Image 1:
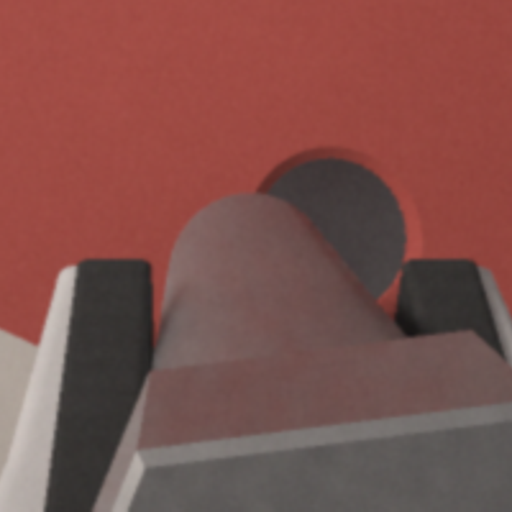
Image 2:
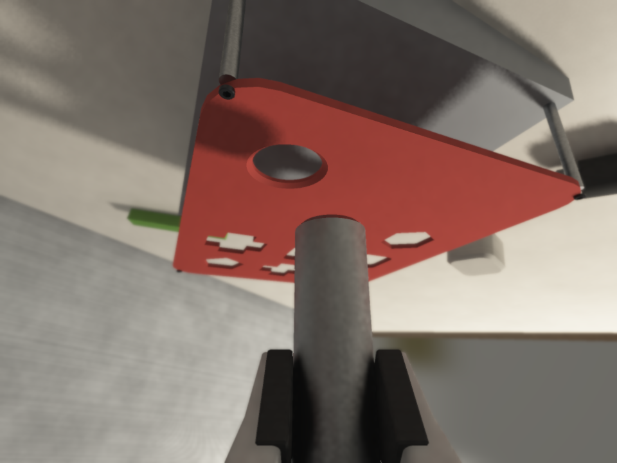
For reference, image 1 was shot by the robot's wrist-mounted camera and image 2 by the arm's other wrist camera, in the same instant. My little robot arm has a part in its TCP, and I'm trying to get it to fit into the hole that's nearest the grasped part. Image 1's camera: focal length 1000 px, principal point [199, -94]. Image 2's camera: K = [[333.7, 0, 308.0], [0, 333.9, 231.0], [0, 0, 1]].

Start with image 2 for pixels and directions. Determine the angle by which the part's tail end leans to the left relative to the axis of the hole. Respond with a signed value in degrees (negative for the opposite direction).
0
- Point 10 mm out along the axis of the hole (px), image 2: [286, 192]

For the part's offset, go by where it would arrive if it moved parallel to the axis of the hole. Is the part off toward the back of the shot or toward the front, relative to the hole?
Toward the front
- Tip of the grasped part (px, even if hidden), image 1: [250, 275]
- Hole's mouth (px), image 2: [287, 168]
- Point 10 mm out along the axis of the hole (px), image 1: [340, 247]
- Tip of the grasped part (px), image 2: [329, 226]
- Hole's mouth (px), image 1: [332, 238]
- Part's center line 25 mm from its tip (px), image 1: [260, 314]
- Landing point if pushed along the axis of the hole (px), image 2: [328, 166]
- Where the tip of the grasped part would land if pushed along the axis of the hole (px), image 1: [243, 249]
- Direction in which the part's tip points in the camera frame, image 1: [0.00, 0.18, 0.98]
